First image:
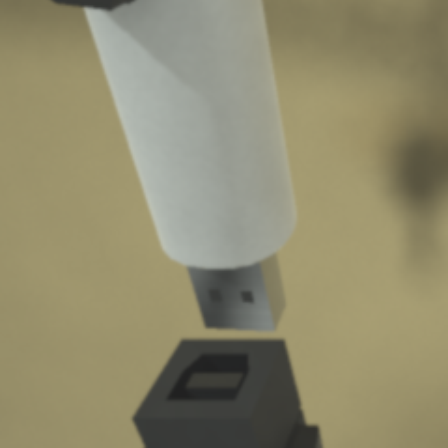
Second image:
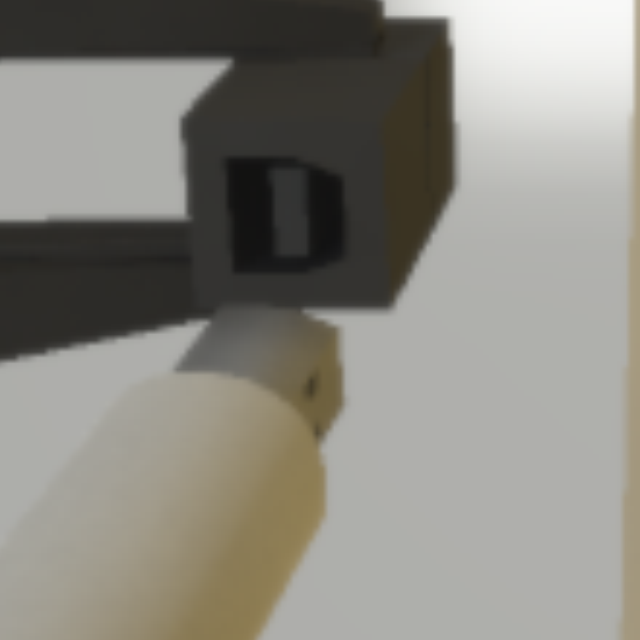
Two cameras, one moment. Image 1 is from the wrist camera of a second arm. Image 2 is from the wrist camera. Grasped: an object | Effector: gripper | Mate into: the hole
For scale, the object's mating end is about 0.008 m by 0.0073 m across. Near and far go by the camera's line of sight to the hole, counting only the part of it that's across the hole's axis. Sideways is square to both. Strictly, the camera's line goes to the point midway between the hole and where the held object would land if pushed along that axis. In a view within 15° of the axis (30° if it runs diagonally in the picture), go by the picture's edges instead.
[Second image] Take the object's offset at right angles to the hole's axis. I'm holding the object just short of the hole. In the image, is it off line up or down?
down

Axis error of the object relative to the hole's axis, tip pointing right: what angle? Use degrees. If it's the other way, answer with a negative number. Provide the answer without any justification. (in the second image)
+4

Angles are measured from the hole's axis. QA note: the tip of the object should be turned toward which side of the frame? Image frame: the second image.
Left

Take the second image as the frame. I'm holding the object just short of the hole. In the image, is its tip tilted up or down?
Up

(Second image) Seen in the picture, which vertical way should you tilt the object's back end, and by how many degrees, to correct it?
Up, 4°
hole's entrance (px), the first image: (213,375)
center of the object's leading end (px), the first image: (251,309)
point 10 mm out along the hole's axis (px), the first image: (192,315)
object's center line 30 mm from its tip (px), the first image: (196,82)
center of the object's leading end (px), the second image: (286,361)
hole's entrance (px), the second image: (287,216)
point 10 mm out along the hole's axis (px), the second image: (242,279)
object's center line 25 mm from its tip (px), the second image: (121,610)
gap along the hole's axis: 9.1 mm
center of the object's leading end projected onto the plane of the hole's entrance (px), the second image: (324,299)
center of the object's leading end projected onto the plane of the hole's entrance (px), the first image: (266,363)
